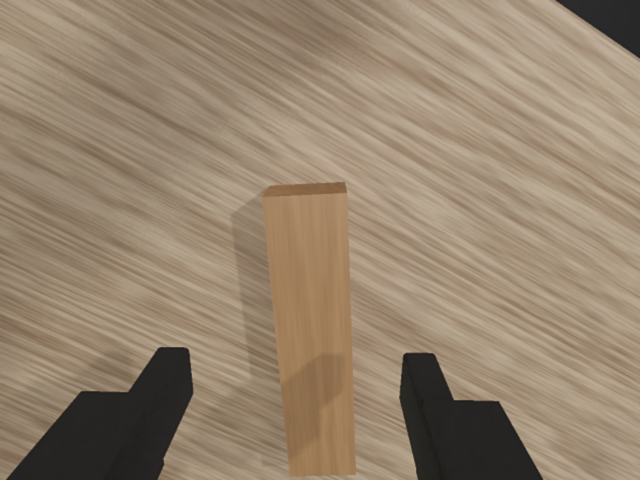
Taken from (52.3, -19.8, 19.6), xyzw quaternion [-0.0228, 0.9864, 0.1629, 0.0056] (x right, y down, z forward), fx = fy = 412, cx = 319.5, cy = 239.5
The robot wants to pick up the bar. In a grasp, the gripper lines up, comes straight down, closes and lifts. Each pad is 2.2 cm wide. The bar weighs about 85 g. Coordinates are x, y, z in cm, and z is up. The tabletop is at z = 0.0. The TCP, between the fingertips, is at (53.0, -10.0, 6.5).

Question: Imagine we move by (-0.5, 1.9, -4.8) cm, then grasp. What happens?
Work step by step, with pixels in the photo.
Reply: Open fingertips: (235, 342) and (391, 345)
Their height above the table: 1.7 cm
Way in: clear.
The fingers overlap it by 0.8 cm from their tips.
Width at the pads: 3.6 cm
Once gripped, the pads press on it head-on.
Weight: about 85 g
Center of mass: (315, 338), 0.1 cm horizontally from the middle of where it's gripped
The pads can hold that.
Answer: It's held firmly, and lifts cleanly.
